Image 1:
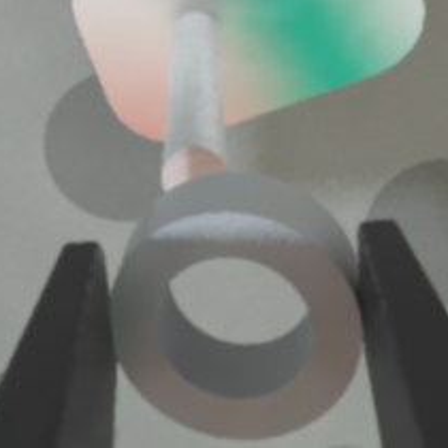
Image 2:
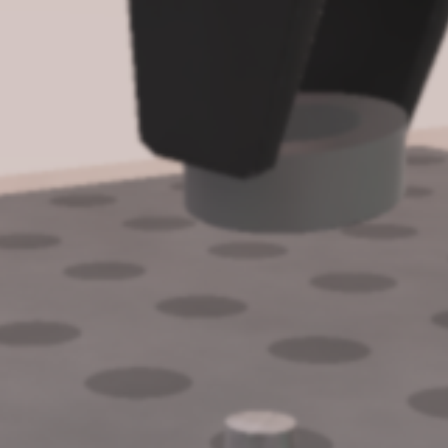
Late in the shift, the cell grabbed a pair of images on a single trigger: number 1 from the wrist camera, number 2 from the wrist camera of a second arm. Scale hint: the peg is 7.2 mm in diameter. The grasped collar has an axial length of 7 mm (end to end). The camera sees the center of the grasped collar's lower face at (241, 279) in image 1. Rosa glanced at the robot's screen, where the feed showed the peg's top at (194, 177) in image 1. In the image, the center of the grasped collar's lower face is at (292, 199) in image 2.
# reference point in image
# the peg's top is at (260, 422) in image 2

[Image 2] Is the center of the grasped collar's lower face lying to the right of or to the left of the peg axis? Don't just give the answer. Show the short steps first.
Leading end at (292, 199), peg at (260, 422)
Gap along the axis ≈ 21.5 mm
Pushed straight on, it lands at (279, 411)
Its miss has a component of 18.4 px to the right
Scale that way ≈ 9.66 px/mm
Offset = 18.4 / 9.66 = 1.9 mm
Answer: Right
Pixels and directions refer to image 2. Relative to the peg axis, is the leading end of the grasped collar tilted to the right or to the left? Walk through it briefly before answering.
Leading end at (292, 199)
10 mm back along its center line: (293, 92)
If it were straight, that would be at (299, 90)
The difference has a component of 5.4 px to the left
At about 10.65 px/mm, that's 5.4 / 10.65 = 0.5 mm
Its rear end leans asin(0.5 / 10) = 3° that way, so its leading end points to the right
Answer: Right
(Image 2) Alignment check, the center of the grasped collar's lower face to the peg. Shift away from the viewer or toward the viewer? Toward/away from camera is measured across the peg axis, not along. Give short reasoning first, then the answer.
Image 2: leading end at (292, 199), peg at (260, 422)
Image 1: leading end at (241, 279), peg at (194, 177)
Let g be the gap along the axis, d the offset away from image 2's camera, and s the offset to the right in image 2
s ≈ 1.9 mm
In image 2 it looks 21.6 mm out along the axis: 0.95 g + 0.3 d = 21.6
In image 1 it looks 4.2 mm across the axis (right is positive): 0.8 d + 0.6 s = 4.2
Solving: g = 21.5 mm, d = 3.8 mm
Answer: Toward
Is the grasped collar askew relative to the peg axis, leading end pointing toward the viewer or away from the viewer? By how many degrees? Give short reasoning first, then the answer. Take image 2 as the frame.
If it were straight, the grasped collar would be seen about 80° from end-on
It's seen about 73° from end-on
Its rear end leans 80 - 73 = 7° toward the viewer, so its leading end points away from the viewer
Answer: Away, 7°
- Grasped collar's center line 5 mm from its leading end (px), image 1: (235, 312)
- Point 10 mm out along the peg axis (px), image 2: (265, 325)
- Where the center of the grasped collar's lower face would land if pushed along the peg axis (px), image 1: (233, 171)
